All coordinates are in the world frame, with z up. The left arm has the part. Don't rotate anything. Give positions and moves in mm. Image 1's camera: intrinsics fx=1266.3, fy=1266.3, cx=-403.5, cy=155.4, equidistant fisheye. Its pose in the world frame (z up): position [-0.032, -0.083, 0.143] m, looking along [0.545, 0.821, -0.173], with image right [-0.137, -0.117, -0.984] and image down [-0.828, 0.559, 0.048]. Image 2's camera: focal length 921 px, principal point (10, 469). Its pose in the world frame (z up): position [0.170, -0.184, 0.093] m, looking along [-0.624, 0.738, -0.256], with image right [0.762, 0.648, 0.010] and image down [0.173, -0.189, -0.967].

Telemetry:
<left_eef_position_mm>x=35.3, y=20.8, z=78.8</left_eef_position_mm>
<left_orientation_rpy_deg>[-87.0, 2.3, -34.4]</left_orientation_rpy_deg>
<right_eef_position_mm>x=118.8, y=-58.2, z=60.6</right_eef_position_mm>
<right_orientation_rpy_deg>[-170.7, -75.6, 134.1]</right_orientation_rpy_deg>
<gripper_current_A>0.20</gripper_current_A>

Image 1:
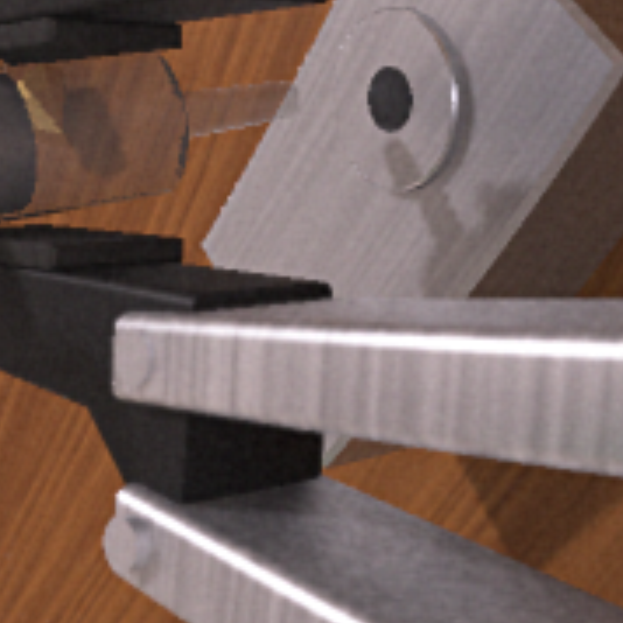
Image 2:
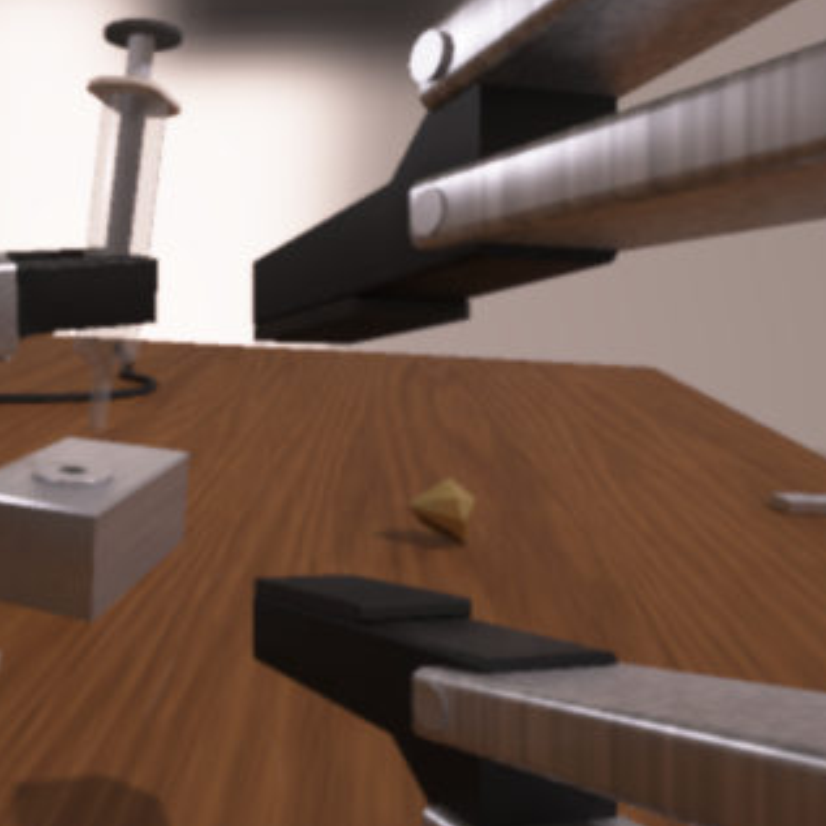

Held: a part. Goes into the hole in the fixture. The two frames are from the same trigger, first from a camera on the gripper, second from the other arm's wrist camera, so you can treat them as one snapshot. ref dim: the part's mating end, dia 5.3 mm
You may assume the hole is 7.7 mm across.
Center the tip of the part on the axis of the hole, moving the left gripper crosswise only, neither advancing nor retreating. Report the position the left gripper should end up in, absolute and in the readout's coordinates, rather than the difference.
x=31.4, y=16.1, z=78.8
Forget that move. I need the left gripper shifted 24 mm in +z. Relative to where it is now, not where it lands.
x=0.0, y=0.0, z=24.0
